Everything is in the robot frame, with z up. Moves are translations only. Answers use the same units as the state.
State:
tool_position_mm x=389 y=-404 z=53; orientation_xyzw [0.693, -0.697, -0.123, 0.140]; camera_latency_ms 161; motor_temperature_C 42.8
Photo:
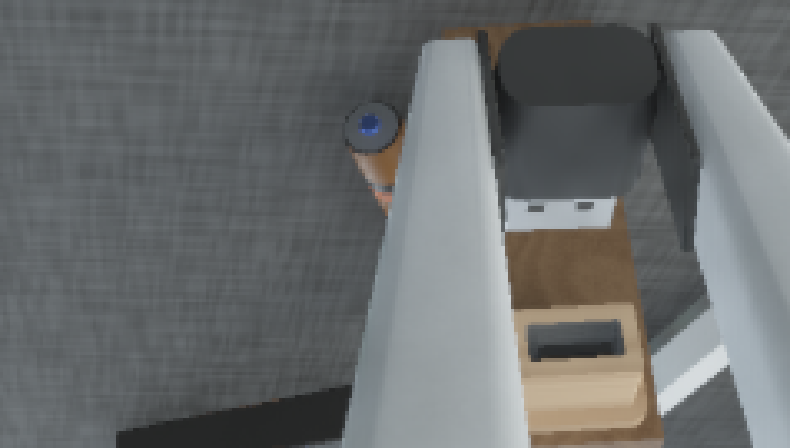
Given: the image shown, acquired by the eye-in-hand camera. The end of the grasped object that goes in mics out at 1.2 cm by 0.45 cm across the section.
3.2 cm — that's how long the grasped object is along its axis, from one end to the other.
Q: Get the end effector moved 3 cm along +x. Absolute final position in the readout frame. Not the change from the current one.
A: x=419 y=-404 z=53
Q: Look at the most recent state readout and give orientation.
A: [0.693, -0.697, -0.123, 0.140]
